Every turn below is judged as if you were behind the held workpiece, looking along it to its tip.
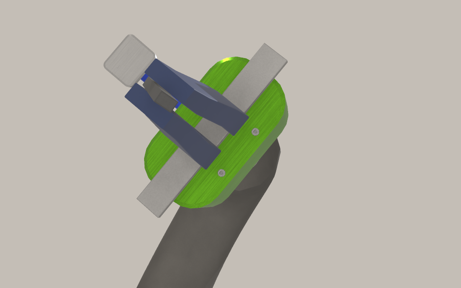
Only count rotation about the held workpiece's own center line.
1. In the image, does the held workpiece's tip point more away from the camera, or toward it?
toward
